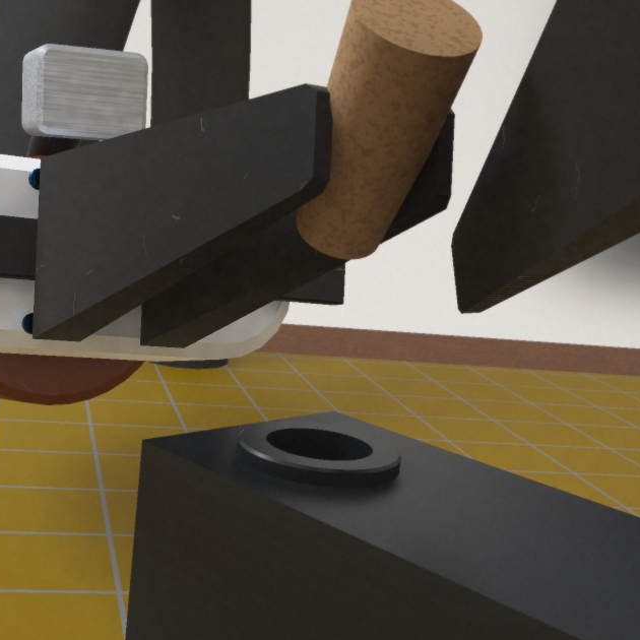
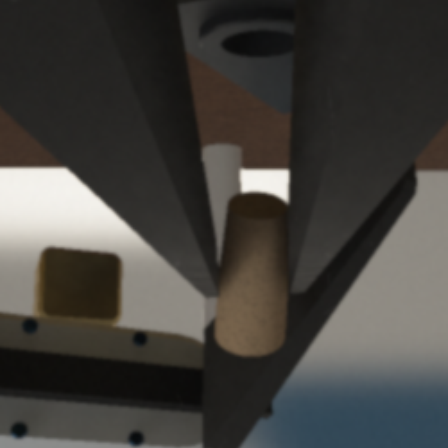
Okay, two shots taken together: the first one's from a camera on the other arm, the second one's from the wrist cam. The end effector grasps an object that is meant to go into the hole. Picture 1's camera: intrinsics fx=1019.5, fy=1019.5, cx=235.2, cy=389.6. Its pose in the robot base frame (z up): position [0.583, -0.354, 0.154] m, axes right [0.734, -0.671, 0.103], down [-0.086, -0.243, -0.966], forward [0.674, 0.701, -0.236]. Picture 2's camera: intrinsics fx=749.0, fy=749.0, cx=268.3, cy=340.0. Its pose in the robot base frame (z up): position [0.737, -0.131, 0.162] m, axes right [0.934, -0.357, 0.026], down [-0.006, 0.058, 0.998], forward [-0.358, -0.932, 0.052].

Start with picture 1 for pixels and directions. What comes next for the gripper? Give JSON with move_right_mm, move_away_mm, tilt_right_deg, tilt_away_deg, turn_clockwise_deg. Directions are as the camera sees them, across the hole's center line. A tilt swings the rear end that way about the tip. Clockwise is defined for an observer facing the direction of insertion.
{"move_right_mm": 1.1, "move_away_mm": 0.8, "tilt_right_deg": -11, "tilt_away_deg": 34, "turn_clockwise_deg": 0}
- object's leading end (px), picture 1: (338, 229)
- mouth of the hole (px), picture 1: (319, 443)
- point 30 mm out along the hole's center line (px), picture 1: (347, 227)
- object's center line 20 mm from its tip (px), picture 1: (386, 100)
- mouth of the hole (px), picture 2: (260, 44)
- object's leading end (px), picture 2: (257, 204)
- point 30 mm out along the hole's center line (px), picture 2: (265, 206)
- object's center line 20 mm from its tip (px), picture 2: (252, 292)
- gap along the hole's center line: 30 mm
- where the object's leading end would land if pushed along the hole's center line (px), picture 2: (253, 44)
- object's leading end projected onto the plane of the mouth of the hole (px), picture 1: (311, 444)
